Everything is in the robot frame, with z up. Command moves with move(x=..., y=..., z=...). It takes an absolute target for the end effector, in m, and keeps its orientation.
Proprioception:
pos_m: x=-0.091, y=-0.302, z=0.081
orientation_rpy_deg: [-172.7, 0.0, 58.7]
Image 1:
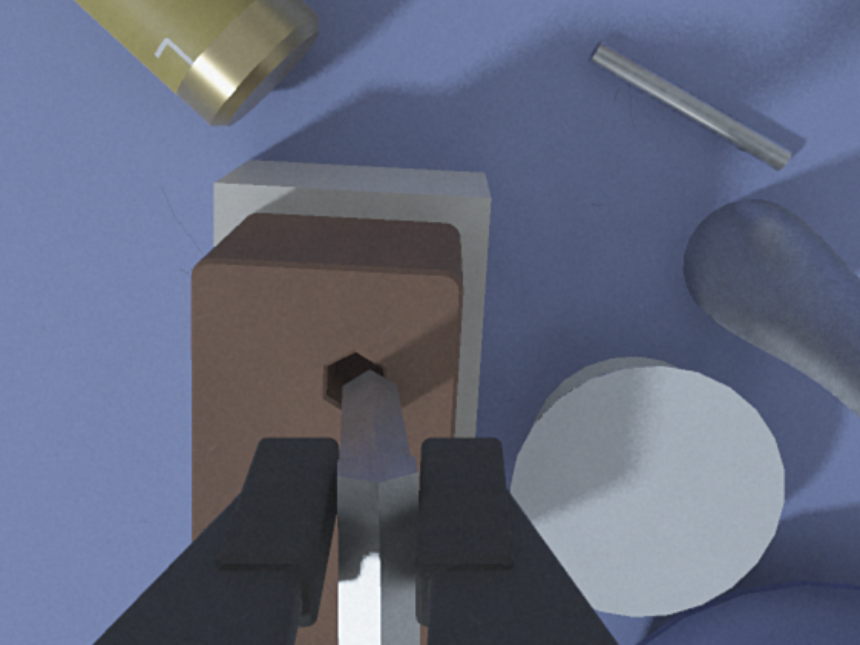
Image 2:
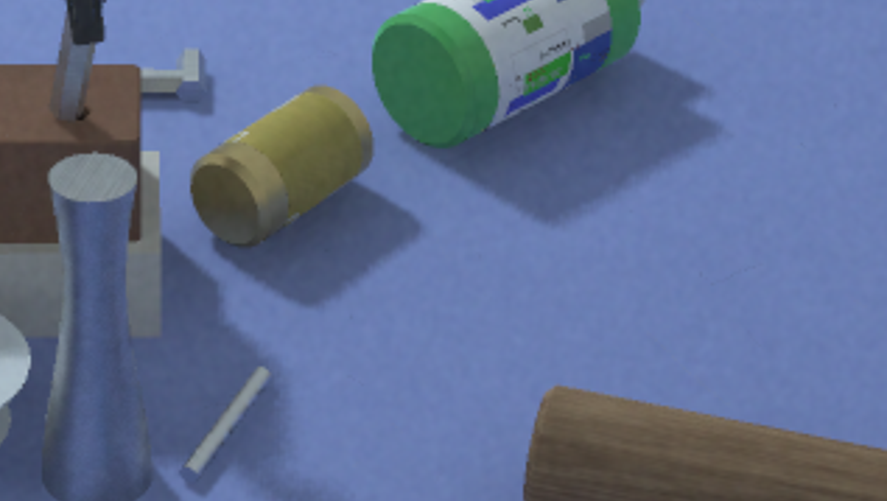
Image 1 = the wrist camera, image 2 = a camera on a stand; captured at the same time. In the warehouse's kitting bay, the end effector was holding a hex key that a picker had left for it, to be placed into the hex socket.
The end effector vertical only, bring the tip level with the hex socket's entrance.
move(x=-0.091, y=-0.302, z=0.080)
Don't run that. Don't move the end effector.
move(x=-0.091, y=-0.302, z=0.081)
